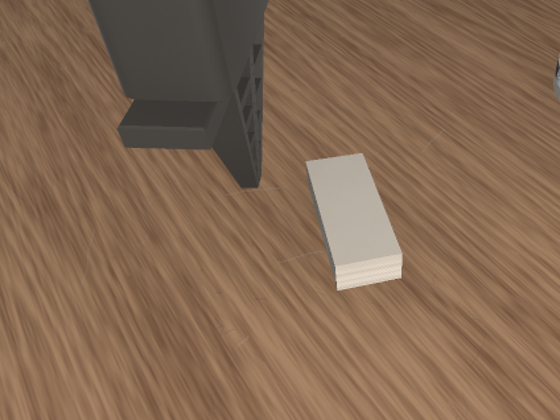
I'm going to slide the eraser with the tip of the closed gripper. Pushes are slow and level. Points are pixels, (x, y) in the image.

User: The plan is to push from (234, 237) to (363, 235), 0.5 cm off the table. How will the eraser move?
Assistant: It slides, and turns counterclockwise by about 25° (seen from above).

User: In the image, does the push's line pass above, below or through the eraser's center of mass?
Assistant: Below it

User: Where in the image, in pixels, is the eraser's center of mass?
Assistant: (350, 216)

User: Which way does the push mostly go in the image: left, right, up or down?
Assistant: right
